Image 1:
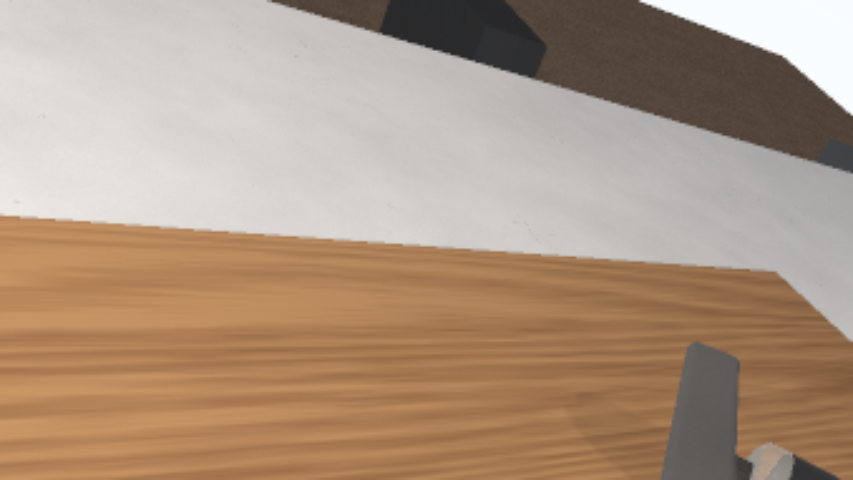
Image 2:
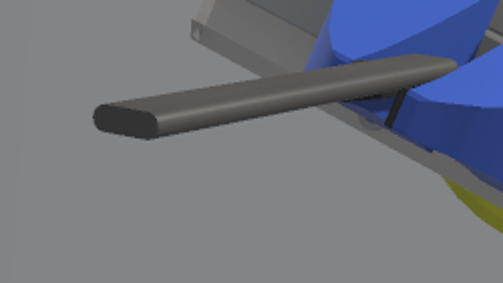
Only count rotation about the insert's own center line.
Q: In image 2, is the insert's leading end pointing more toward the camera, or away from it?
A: Toward
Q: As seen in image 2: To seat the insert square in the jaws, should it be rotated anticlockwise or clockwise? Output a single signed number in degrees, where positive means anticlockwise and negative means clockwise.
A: -18
